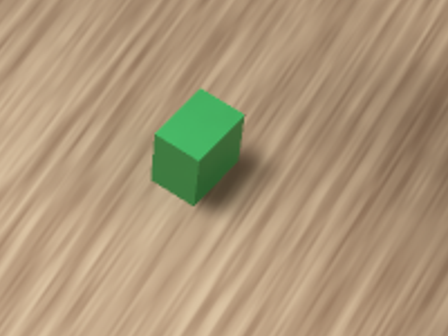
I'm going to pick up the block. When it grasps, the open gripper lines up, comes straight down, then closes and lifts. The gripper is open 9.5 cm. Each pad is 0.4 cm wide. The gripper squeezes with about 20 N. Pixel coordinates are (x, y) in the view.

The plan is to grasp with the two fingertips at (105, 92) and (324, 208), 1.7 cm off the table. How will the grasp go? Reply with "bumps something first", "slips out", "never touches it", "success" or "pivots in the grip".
success
